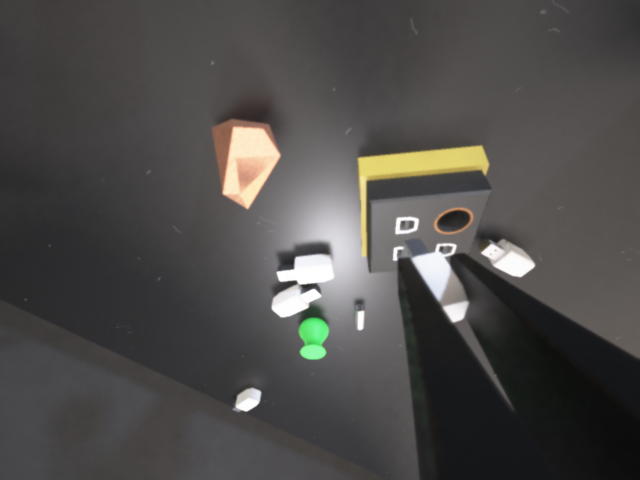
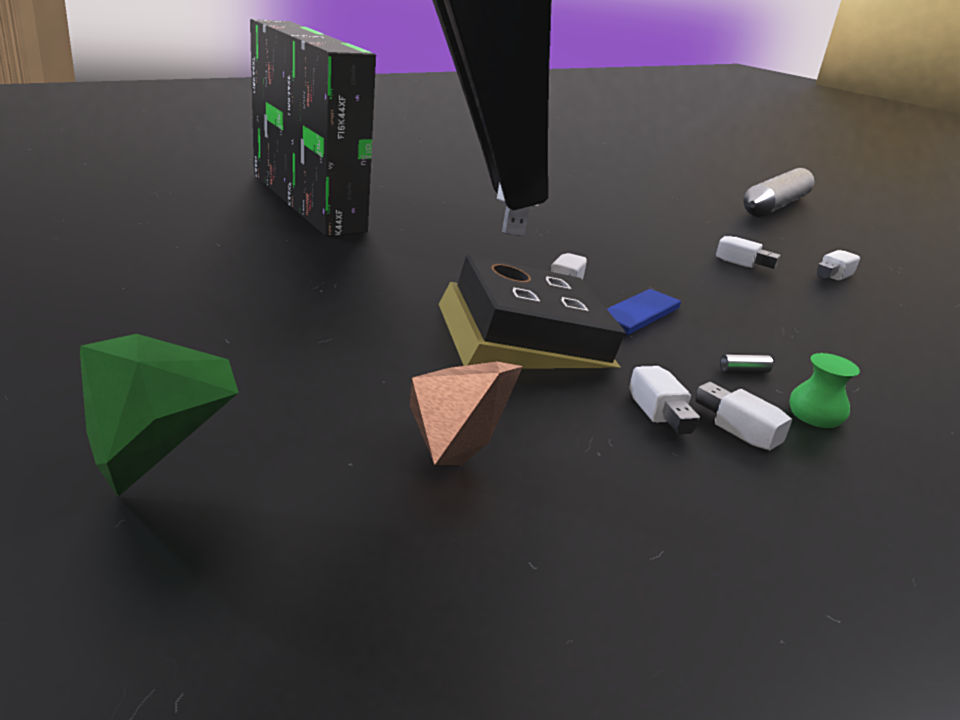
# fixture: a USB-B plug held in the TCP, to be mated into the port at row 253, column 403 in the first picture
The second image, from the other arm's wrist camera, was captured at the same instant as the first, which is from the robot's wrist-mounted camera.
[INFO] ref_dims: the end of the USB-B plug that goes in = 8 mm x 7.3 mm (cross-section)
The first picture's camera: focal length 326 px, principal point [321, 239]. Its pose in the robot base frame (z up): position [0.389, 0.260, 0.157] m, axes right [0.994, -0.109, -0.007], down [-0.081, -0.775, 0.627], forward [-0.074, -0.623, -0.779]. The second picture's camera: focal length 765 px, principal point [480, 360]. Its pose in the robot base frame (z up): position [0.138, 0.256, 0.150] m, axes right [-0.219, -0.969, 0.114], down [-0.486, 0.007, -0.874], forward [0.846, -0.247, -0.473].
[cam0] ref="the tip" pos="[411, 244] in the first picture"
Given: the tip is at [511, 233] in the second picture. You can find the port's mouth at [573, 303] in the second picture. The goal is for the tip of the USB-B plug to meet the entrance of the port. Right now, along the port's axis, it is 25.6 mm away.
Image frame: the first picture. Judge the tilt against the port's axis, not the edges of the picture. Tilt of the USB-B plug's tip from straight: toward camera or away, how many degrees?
Away, 2°

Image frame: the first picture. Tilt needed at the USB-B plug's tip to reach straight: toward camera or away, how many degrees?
Toward, 2°

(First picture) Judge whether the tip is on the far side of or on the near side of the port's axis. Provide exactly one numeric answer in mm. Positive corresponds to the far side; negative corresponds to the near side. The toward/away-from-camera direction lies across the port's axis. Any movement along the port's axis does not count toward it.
-38.6

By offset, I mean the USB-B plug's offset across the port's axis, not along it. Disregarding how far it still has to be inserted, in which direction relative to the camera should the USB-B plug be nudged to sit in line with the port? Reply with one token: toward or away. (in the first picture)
away

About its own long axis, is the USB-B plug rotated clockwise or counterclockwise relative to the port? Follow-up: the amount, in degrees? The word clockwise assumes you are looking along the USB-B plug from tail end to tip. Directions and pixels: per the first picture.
0°

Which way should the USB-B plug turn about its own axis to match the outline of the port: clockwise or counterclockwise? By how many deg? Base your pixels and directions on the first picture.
0°

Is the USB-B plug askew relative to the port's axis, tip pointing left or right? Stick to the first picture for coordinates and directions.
left

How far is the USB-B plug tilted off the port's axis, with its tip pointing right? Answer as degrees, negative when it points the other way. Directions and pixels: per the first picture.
-12
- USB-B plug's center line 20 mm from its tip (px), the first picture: [432, 281]
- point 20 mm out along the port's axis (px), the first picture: [410, 283]
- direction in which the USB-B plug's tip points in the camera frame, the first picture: [-0.20, -0.67, 0.71]
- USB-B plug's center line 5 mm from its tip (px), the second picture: [514, 221]
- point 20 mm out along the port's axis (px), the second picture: [589, 261]
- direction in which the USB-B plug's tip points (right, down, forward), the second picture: [-0.17, 0.95, 0.27]
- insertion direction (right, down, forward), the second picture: [-0.29, 0.86, 0.42]
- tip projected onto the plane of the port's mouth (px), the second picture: [493, 291]
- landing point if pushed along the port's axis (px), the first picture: [400, 203]

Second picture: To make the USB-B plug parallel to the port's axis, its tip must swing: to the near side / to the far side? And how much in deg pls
9° to the far side

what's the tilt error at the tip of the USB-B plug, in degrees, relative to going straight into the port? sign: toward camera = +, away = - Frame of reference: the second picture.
+9°
